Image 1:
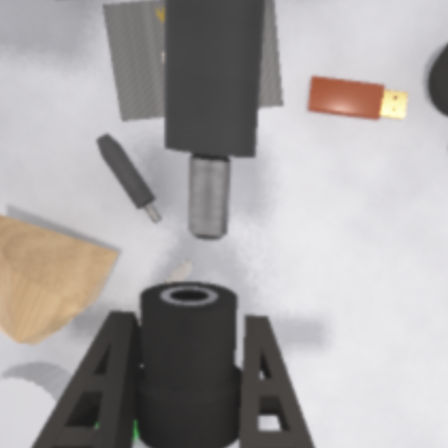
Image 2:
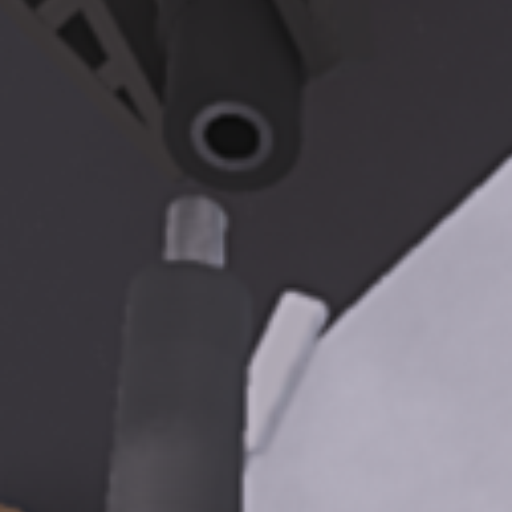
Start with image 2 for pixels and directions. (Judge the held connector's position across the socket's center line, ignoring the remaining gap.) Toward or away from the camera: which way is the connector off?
Away from the camera

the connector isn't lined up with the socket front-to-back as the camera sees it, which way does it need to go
forward, toward the camera

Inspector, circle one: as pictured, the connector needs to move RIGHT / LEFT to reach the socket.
Right

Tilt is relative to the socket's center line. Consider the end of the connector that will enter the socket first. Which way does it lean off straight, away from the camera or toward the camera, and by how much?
Toward the camera, 2.2°
